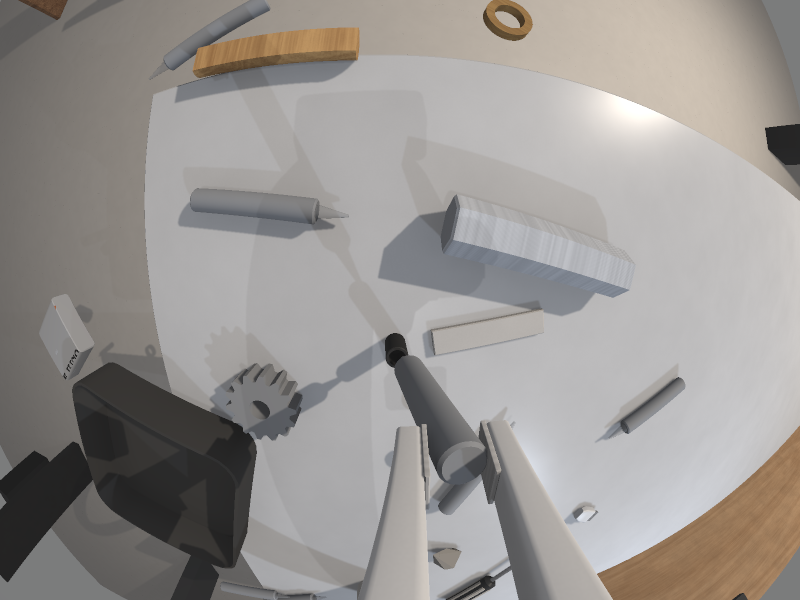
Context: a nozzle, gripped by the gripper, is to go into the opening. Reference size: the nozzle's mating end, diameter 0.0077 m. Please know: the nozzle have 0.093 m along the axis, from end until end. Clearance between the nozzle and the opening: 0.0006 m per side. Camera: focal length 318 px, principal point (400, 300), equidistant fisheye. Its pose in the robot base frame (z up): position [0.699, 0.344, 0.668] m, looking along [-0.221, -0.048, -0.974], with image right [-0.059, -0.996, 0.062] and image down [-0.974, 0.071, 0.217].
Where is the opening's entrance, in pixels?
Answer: (397, 358)
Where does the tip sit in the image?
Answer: (402, 357)
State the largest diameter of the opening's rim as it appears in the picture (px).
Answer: 17
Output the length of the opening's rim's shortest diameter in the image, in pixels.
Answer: 16
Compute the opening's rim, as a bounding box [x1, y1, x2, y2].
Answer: [388, 350, 405, 365]
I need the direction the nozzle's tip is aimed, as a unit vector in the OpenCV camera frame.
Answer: [-0.16, -0.12, 0.98]
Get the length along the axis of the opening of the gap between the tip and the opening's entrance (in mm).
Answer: 0.3
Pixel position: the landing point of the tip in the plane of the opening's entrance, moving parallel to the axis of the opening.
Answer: (402, 357)
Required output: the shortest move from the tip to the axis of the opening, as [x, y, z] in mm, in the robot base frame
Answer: [0.0, 2.7, 0.0]
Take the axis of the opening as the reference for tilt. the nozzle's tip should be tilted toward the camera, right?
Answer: yes
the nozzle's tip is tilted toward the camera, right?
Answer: no
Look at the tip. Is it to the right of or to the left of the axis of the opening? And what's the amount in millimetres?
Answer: 2.7 mm right
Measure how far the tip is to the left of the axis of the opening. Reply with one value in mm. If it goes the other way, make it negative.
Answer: -2.7
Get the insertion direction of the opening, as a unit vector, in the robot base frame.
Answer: [0.00, 0.00, -1.00]
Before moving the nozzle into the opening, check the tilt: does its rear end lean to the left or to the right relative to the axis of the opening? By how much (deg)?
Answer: 6 degrees right
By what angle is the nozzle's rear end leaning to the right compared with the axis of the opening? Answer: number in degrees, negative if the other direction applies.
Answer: 6
